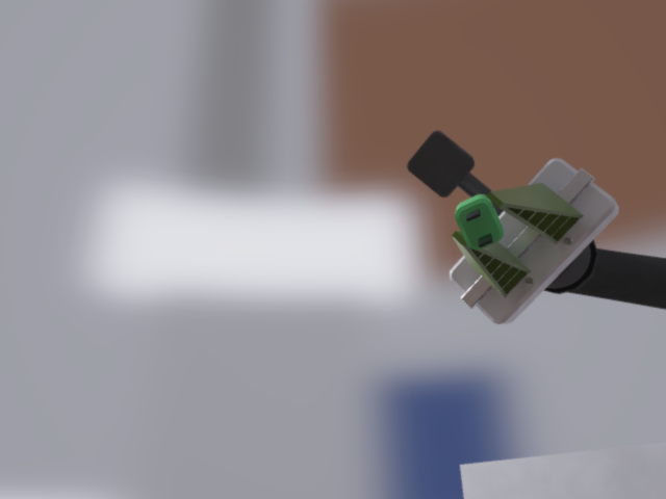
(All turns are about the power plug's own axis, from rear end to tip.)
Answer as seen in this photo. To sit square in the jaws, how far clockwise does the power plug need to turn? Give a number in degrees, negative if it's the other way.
-25

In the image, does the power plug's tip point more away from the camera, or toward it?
Toward
